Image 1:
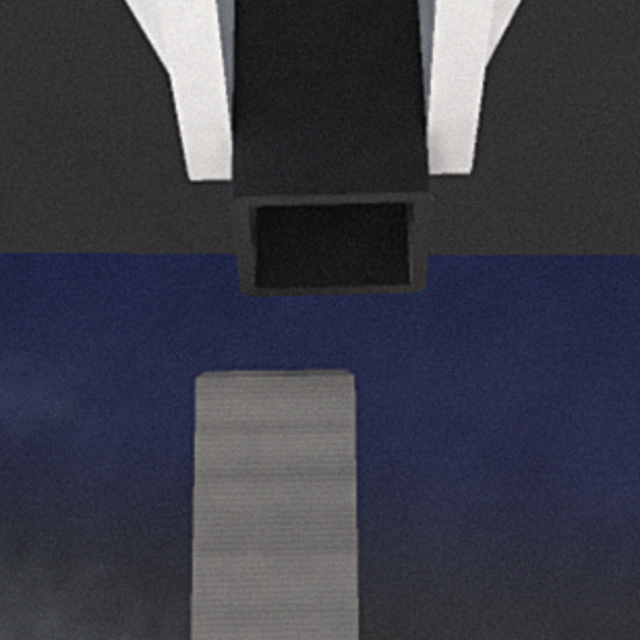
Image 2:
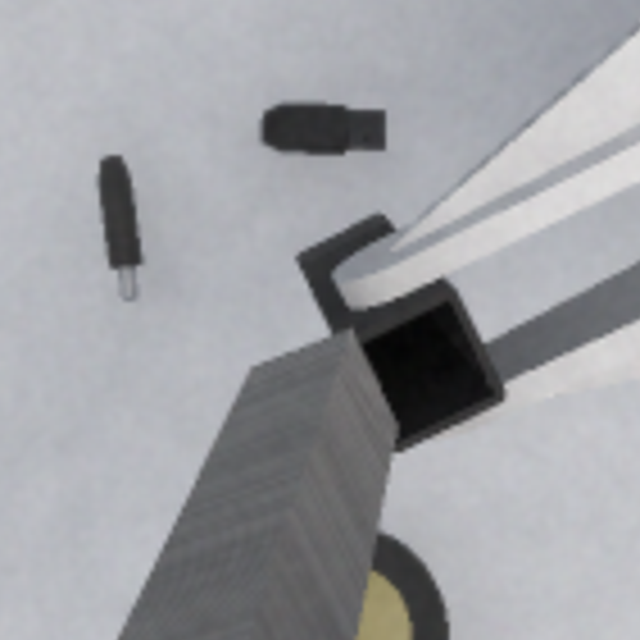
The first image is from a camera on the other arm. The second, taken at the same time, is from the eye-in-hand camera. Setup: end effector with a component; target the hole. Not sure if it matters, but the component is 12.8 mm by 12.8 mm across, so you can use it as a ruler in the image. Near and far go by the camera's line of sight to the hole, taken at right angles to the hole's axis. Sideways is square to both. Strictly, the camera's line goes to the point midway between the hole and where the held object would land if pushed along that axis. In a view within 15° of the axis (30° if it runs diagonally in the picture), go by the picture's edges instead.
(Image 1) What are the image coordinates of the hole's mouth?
[332, 246]

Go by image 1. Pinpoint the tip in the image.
[277, 385]

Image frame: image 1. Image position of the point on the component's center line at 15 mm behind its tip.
[276, 568]

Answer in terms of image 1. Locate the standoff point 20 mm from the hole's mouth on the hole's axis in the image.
[337, 476]

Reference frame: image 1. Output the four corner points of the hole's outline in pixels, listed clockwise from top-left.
[247, 205], [414, 201], [410, 284], [255, 289]

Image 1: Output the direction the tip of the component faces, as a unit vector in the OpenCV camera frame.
[-0.02, -0.93, 0.37]

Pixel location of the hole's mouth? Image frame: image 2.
[423, 371]

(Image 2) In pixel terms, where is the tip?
[325, 394]

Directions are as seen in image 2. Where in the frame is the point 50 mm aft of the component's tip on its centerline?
[249, 619]

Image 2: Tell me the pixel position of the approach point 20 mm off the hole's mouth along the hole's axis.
[456, 421]

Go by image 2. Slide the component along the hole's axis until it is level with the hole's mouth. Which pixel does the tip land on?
[319, 379]

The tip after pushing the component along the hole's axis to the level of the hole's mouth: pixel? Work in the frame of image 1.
[277, 317]
